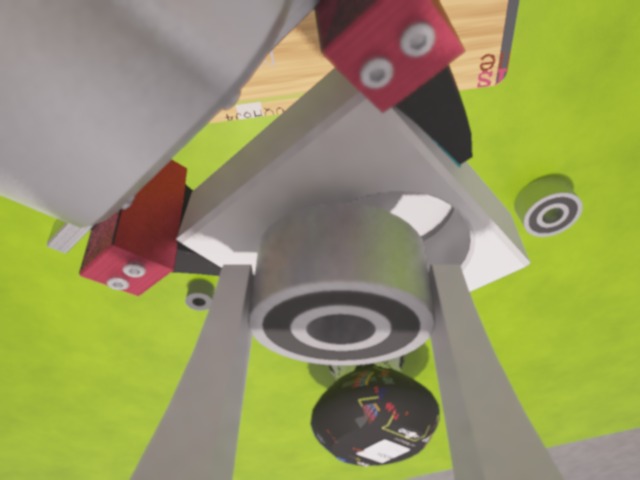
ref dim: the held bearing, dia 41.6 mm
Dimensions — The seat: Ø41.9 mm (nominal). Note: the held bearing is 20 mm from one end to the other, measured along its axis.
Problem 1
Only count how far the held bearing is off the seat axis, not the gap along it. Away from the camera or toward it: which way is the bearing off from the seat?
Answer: toward

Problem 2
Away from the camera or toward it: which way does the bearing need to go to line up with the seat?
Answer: away

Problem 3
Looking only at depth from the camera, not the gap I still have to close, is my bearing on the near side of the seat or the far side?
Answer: It's on the near side.

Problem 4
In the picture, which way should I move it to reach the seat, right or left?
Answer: right

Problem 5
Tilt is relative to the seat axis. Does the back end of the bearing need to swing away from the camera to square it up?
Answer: No

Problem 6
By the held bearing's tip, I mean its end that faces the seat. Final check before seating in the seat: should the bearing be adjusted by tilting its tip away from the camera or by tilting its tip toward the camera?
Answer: It should be adjusted by tilting its tip 6.6° away from the camera.
